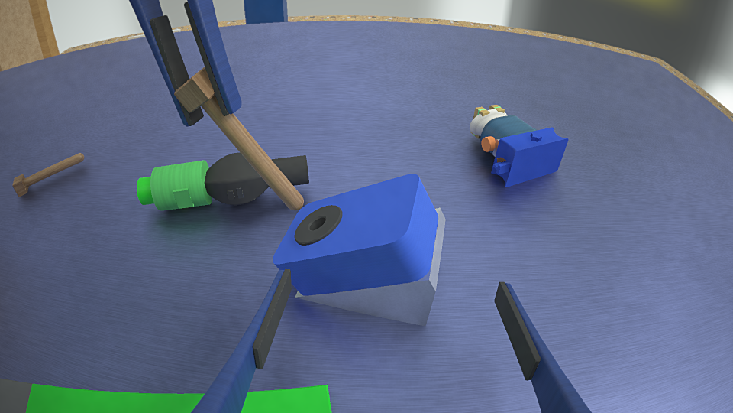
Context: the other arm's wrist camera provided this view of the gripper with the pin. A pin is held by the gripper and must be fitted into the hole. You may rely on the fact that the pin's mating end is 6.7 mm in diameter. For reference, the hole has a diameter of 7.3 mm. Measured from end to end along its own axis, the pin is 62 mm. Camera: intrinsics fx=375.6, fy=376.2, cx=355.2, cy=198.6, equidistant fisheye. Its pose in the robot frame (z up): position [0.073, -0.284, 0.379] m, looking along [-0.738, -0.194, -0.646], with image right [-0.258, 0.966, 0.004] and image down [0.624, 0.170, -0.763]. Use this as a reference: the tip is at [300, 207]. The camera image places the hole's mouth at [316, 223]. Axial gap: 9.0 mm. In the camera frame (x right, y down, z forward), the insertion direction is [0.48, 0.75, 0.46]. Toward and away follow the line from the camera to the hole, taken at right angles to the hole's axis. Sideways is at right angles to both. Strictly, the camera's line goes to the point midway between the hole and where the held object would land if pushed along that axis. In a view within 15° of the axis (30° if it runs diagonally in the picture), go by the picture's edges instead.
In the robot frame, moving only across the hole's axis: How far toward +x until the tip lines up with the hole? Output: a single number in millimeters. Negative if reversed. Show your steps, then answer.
Move to the right ≈ 1.7 mm, along [-0.67, 0.65, 0.37]
Move further from the camera ≈ -1.0 mm, along [-0.75, -0.58, -0.33]
x: 1.7 × -0.67 + -1.0 × -0.75 = -0.4 mm
Answer: -0.4
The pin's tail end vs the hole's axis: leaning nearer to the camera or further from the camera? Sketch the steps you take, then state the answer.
If it were straight, the pin would be seen about 66° from end-on
It's seen about 64° from end-on
Its tail end leans 66 - 64 = 2° nearer to the camera, so its tip points further from the camera
Answer: Nearer
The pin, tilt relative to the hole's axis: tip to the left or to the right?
Right
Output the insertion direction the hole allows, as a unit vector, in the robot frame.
[0.00, 0.50, -0.87]
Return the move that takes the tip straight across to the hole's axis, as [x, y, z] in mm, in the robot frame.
[-0.4, 1.7, 0.9]
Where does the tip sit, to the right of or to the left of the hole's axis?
Left
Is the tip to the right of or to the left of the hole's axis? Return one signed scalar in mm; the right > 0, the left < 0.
-1.7
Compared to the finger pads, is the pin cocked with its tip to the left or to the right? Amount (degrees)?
Right, 17°
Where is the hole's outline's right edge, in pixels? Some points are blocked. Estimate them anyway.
[324, 217]
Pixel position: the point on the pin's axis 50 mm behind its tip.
[213, 104]
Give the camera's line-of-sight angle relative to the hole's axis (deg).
63°
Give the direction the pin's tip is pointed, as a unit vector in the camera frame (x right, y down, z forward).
[0.52, 0.69, 0.51]
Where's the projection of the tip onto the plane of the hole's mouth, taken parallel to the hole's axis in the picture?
[312, 224]
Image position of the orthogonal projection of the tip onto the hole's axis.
[304, 205]
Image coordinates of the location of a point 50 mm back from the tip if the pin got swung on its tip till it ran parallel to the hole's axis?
[222, 97]
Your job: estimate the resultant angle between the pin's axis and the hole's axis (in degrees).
5°
